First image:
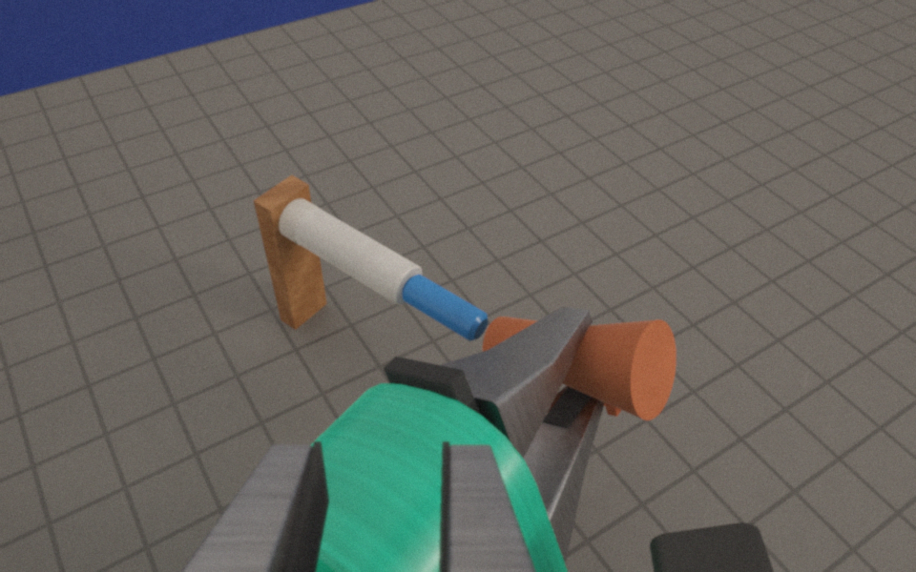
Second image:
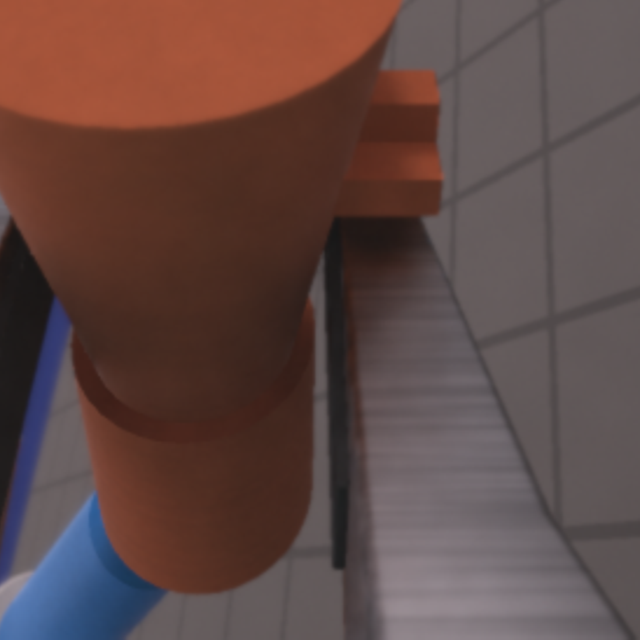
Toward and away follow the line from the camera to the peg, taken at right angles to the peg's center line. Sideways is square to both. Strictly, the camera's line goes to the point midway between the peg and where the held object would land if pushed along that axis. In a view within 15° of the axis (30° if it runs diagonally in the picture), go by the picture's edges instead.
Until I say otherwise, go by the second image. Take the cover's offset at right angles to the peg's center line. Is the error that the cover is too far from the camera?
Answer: Yes
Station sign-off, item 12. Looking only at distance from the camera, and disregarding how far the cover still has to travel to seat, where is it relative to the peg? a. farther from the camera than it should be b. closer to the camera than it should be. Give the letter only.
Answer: a
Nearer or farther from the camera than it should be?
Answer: farther
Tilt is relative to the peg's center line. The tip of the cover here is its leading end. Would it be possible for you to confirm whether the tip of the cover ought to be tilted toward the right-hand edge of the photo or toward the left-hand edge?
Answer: It ought to be tilted toward the left-hand edge.
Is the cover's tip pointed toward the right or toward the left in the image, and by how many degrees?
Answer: Toward the right, 23°
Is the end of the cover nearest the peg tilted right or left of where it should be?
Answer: right
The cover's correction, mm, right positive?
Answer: -1.8 mm
